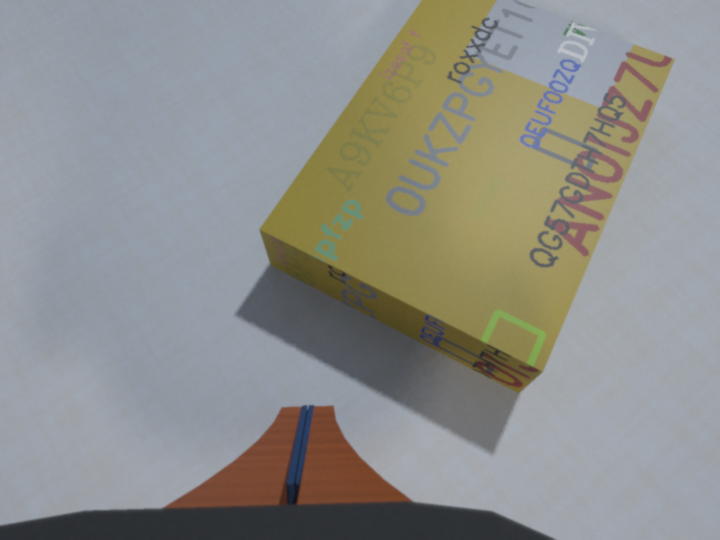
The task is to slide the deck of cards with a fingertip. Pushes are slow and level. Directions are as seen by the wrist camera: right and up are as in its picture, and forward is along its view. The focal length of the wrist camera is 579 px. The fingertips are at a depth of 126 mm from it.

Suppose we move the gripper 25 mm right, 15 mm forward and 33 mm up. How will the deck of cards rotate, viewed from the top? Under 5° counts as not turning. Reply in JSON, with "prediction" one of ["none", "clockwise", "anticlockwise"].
{"prediction": "none"}
